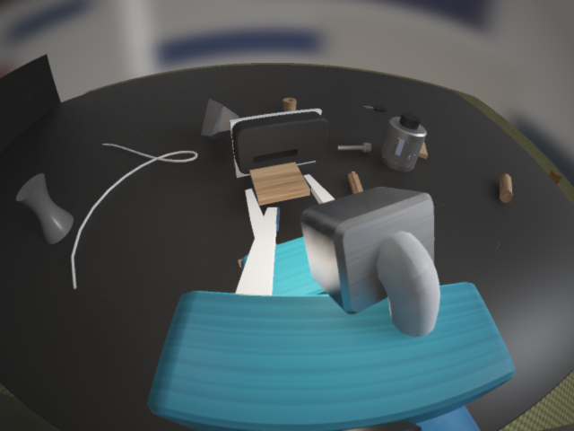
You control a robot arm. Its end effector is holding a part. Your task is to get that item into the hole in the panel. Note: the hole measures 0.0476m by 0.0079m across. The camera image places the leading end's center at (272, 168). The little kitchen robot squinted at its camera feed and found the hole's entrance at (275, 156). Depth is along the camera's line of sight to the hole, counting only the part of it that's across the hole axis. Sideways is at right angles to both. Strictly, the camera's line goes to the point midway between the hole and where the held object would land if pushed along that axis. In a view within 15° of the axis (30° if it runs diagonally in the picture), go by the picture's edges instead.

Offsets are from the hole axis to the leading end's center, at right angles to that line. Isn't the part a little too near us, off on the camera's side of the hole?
No

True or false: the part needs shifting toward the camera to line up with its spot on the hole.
True

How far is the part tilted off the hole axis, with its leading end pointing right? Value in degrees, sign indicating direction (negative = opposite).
4

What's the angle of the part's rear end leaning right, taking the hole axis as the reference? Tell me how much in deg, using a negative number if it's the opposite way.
-4

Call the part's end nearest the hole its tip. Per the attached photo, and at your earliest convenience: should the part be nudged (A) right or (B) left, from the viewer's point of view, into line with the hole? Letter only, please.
A

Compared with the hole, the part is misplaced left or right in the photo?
Left
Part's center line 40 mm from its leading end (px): (283, 194)
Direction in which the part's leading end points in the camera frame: [-0.28, -0.70, 0.66]
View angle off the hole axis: 37°
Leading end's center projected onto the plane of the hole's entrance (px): (269, 162)
